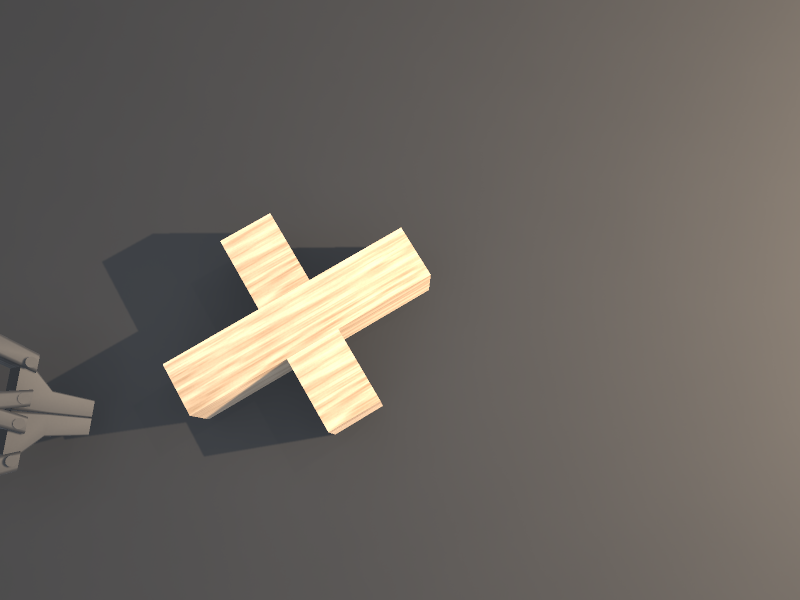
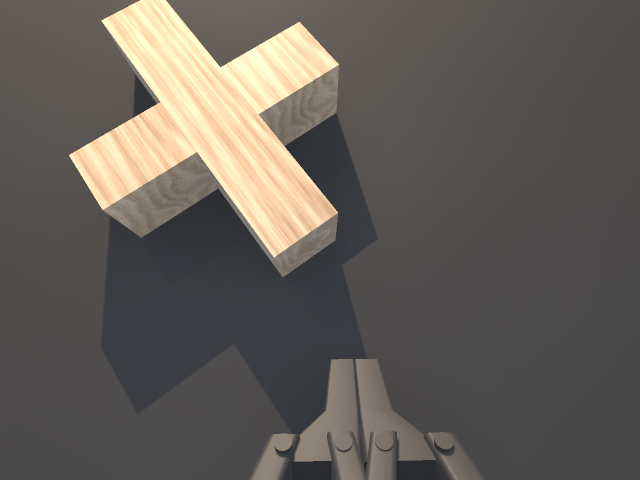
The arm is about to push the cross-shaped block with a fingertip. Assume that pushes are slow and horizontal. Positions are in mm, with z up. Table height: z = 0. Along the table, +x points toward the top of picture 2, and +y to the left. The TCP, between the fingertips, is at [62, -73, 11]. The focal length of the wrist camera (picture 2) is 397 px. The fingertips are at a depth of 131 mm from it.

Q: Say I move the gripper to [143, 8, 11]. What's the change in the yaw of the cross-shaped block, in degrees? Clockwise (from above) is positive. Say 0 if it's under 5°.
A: 32

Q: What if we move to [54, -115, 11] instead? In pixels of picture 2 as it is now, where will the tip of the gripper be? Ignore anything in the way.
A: [483, 406]

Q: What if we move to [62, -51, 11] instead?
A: [287, 382]

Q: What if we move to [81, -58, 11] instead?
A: [307, 324]

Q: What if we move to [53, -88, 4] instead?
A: [395, 408]
